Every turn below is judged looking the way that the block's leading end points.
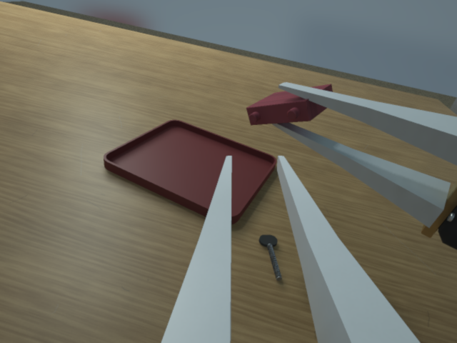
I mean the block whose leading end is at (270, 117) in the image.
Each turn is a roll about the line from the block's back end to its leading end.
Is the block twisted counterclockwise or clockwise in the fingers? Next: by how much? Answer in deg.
27.0° clockwise
